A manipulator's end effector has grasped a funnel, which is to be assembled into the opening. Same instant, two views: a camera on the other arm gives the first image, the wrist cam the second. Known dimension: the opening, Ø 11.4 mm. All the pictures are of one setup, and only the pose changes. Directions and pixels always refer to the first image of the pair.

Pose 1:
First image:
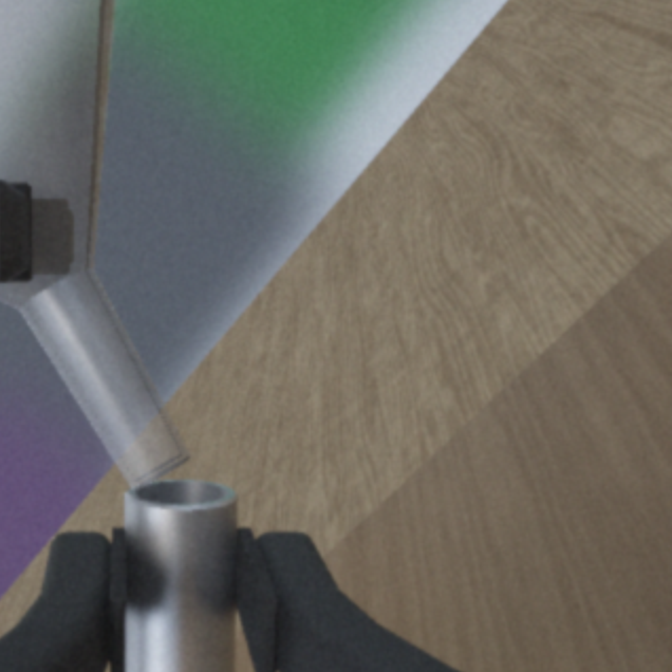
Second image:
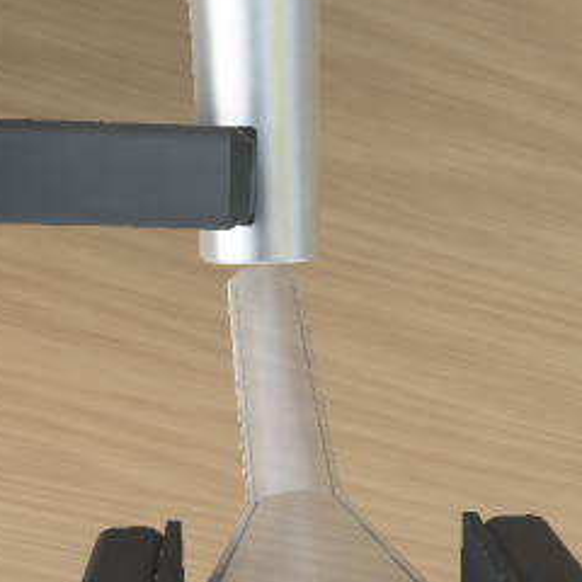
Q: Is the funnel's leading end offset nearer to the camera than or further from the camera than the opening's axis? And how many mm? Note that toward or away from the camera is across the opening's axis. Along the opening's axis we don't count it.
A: 0 mm
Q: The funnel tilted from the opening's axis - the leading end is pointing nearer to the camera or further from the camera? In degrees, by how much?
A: Nearer, 7.4°
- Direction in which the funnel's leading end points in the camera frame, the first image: [0.50, 0.87, 0.01]

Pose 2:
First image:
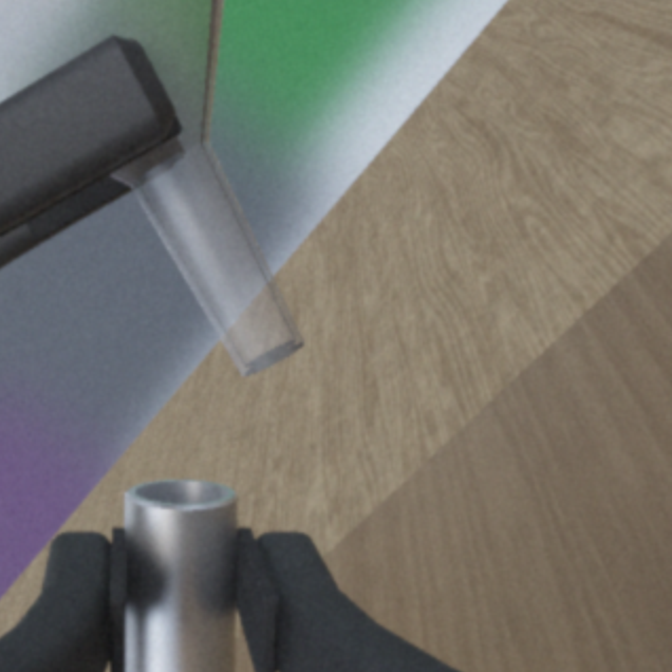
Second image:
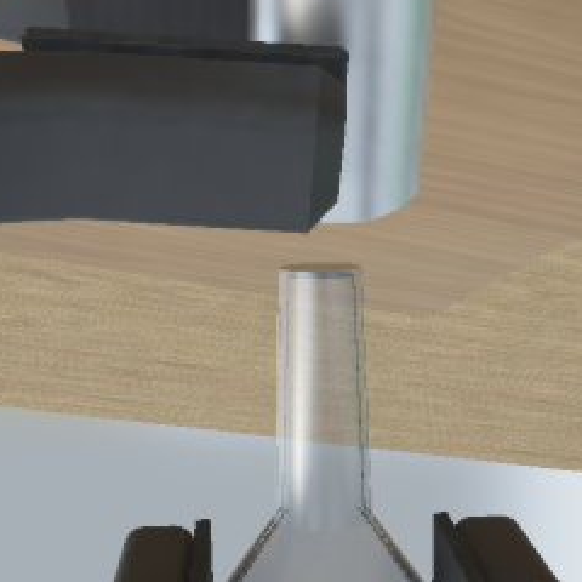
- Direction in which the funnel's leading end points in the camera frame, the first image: [0.48, 0.87, 0.11]

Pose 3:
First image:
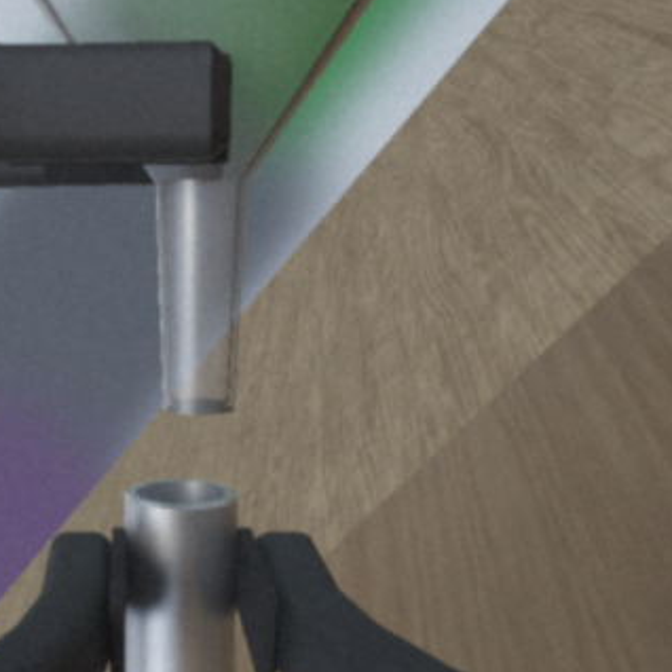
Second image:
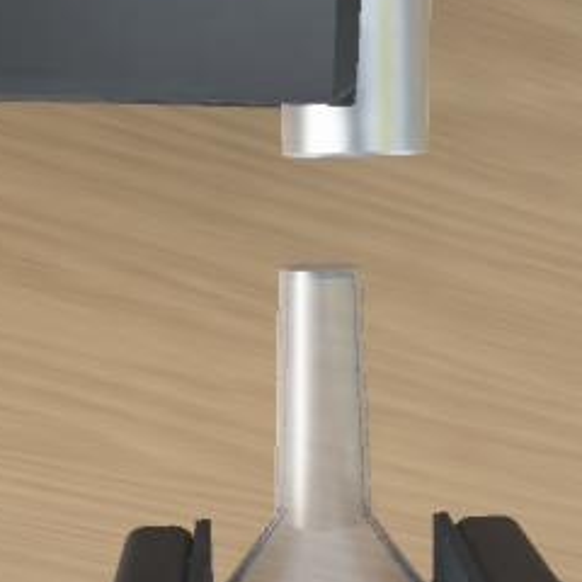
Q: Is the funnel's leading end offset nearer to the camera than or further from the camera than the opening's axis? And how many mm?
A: Nearer, 3 mm
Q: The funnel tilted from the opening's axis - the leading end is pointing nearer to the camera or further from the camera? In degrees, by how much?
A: 0.0°
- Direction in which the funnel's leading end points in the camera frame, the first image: [0.00, 0.99, 0.17]

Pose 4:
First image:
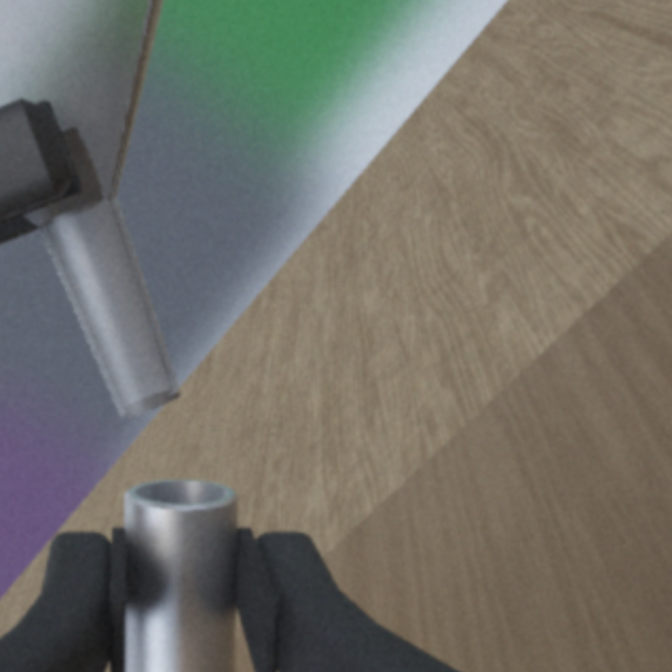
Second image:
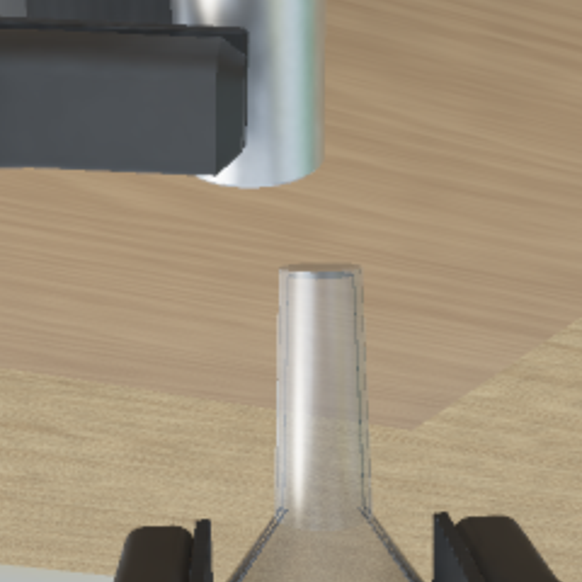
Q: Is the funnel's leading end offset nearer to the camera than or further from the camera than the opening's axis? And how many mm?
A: Further, 6 mm
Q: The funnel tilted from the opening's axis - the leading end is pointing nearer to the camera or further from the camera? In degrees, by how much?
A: Nearer, 0.1°
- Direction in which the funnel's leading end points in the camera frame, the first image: [0.35, 0.92, 0.14]
